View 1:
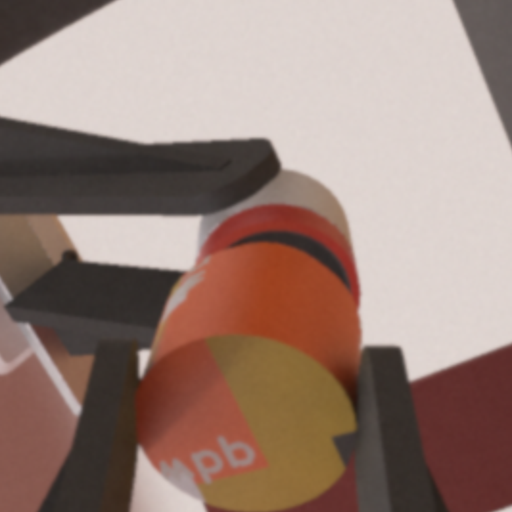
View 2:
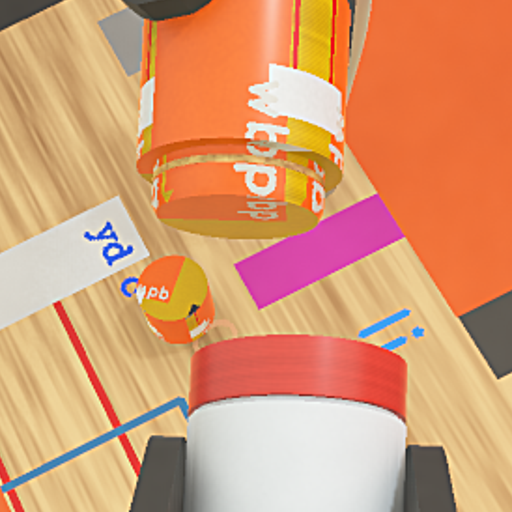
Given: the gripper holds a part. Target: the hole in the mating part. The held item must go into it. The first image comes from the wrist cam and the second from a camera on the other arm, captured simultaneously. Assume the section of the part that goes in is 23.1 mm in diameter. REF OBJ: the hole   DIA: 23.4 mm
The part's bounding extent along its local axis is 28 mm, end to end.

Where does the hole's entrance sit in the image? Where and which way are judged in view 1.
(276, 298)
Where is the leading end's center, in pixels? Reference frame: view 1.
(266, 309)
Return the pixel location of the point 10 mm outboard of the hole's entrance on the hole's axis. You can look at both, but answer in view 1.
(277, 328)
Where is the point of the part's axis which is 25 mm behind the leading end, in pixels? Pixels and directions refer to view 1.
(245, 413)
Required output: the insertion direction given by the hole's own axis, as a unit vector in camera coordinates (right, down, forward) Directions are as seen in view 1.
[0.04, -0.52, 0.85]
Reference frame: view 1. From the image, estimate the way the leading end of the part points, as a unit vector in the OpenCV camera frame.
[0.16, -0.57, 0.81]
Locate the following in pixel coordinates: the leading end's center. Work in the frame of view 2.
(237, 218)
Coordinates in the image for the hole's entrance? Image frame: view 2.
(298, 366)
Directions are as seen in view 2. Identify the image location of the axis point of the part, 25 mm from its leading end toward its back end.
(246, 35)
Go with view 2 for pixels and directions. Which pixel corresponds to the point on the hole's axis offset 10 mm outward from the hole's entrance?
(301, 292)
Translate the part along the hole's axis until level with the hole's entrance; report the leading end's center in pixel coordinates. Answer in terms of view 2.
(229, 368)
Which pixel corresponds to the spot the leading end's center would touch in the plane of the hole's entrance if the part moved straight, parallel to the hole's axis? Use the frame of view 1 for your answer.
(264, 249)
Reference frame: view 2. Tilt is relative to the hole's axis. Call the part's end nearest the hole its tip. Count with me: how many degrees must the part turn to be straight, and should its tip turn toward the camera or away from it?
8 degrees, toward the camera.
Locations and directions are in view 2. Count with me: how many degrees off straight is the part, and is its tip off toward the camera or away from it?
8 degrees, away from the camera.
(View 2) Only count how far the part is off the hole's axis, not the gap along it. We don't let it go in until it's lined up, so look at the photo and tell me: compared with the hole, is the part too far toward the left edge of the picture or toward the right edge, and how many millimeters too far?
Toward the left edge, 8.9 mm
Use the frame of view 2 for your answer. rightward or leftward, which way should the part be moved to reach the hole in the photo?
rightward
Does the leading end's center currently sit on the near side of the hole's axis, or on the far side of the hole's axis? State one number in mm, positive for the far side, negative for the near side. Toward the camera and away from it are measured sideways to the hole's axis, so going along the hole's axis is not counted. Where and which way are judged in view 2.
2.2
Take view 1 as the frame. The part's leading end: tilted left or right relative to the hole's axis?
Right
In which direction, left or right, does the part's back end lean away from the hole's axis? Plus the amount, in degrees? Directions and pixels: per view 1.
Left, 7°
